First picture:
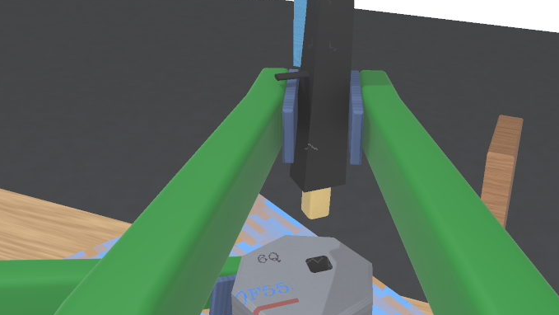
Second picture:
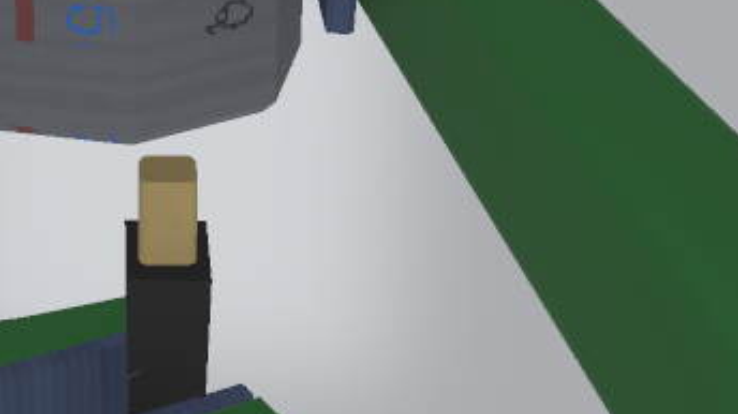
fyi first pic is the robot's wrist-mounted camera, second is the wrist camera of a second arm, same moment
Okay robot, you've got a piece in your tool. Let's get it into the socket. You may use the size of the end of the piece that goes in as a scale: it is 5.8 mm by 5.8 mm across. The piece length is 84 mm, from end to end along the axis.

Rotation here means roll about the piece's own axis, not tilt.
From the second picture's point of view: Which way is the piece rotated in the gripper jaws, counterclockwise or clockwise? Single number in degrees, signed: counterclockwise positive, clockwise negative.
-27

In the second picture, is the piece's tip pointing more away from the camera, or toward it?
Toward

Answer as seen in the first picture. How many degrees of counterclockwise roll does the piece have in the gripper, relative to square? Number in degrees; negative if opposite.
+27
